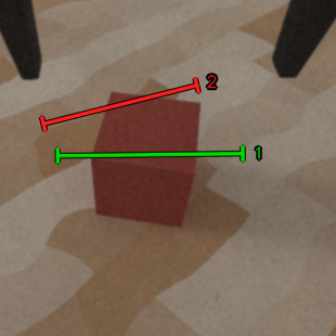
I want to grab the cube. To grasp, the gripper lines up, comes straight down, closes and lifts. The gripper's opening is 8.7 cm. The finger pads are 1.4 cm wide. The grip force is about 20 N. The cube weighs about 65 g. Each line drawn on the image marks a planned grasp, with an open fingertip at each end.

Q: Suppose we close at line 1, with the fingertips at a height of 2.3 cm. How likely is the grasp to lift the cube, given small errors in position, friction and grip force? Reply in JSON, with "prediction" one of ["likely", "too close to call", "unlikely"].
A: {"prediction": "likely"}
